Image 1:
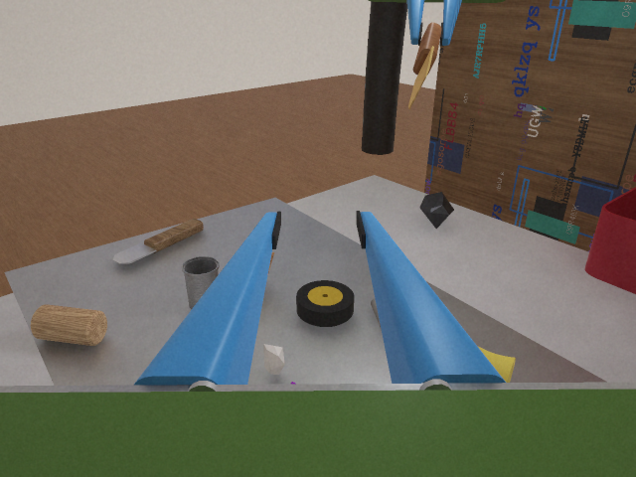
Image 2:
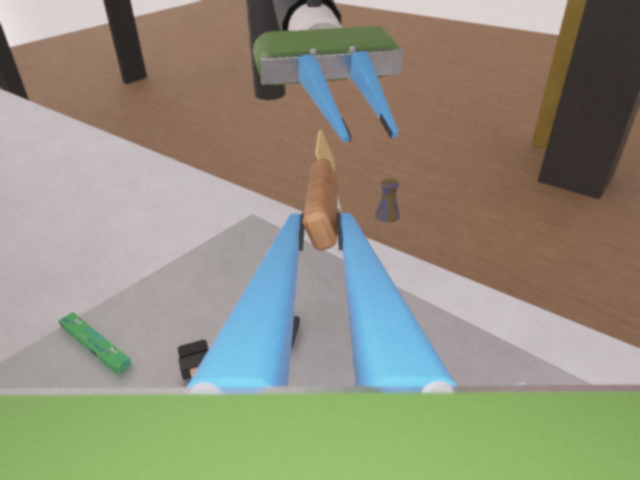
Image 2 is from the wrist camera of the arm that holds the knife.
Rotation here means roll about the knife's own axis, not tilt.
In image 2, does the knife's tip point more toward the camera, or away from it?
away
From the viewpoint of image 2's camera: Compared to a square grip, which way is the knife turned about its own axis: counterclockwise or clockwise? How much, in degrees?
22° counterclockwise
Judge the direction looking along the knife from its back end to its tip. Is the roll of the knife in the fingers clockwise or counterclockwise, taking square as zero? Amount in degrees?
22° counterclockwise
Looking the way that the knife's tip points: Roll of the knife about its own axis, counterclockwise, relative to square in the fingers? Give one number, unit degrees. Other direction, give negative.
+22
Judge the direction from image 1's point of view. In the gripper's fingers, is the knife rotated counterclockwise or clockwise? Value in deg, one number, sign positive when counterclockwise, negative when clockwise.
-22
